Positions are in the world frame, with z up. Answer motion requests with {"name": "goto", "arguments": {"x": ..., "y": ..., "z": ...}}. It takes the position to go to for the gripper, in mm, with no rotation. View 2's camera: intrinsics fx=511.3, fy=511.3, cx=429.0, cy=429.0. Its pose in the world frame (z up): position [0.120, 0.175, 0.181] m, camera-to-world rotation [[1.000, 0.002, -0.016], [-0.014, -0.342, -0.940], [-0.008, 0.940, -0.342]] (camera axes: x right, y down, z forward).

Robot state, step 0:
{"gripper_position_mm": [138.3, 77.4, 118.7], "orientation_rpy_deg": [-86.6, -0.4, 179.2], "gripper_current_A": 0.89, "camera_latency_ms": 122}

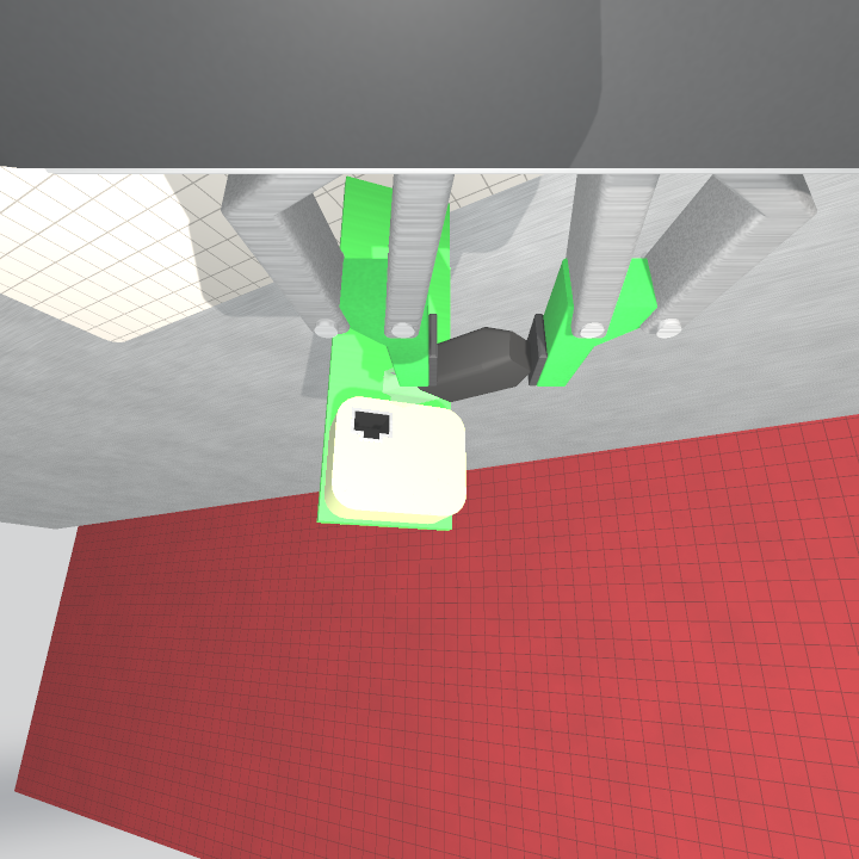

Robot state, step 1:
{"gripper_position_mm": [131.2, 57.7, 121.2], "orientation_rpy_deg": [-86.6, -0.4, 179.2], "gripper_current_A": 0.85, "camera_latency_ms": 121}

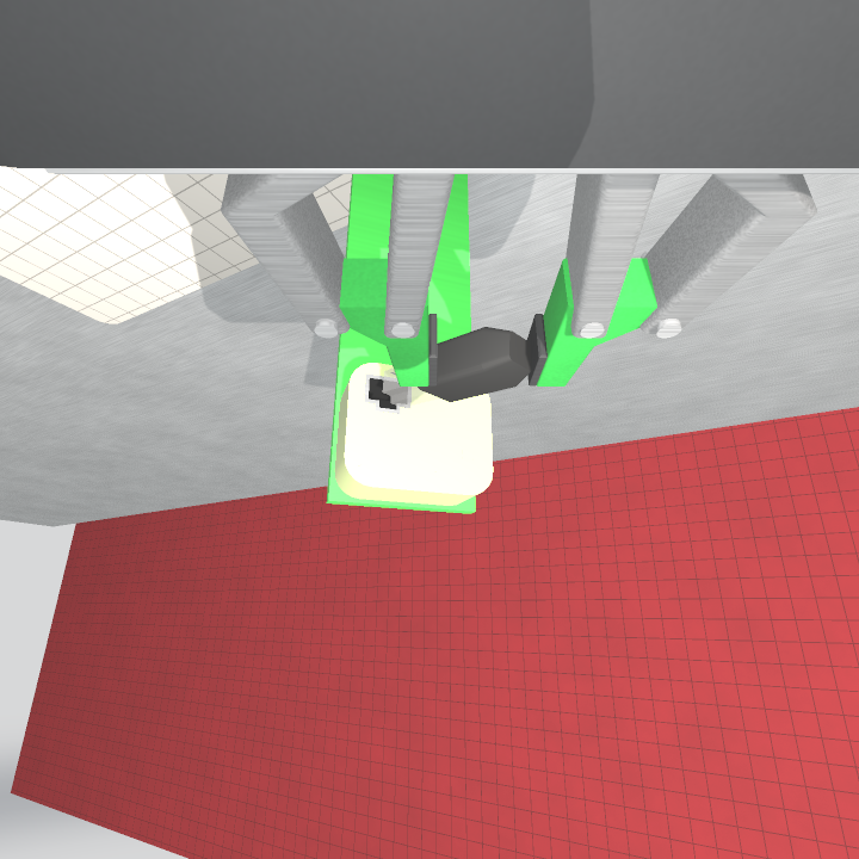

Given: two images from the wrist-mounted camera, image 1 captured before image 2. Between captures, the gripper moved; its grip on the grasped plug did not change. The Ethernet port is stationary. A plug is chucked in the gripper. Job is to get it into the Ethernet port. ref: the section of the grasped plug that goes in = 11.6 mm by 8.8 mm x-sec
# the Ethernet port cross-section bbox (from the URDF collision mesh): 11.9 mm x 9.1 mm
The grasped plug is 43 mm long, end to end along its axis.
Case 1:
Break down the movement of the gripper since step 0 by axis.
[-7.1, -19.7, 2.5]
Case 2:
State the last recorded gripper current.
0.85 A
